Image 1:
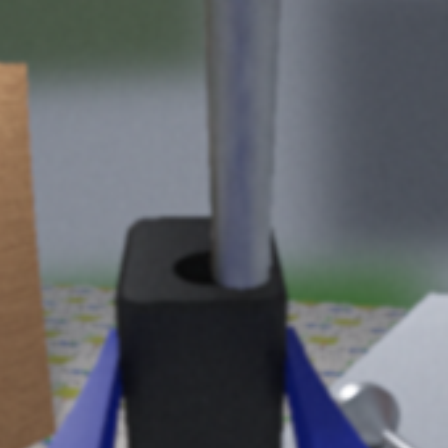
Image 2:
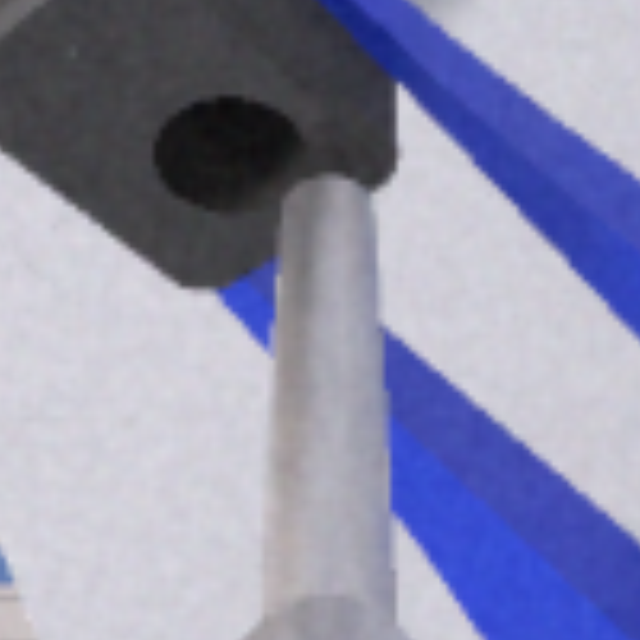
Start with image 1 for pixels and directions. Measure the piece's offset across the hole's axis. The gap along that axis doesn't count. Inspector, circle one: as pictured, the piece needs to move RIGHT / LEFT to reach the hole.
Left
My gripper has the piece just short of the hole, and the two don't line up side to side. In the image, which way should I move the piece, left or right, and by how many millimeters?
Left, 4.3 mm
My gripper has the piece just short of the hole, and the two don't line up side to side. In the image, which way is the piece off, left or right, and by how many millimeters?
Right, 4.3 mm
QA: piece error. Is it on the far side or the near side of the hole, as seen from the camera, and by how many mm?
Near side, 9.0 mm
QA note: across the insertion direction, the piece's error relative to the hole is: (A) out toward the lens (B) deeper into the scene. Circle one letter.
A
